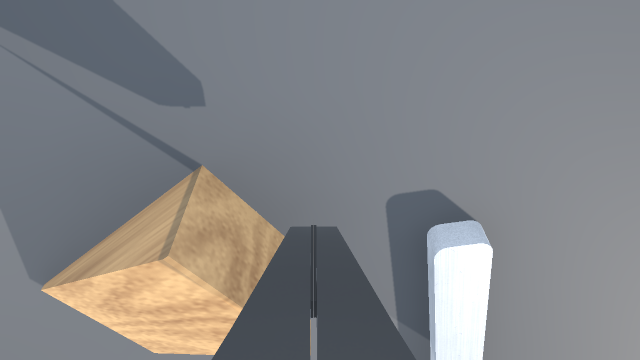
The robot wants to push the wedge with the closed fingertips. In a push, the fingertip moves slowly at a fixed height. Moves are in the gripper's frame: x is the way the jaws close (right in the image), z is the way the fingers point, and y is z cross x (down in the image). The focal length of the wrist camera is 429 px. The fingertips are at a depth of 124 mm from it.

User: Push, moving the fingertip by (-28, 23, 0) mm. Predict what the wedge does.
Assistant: It slides along with almost no turn.
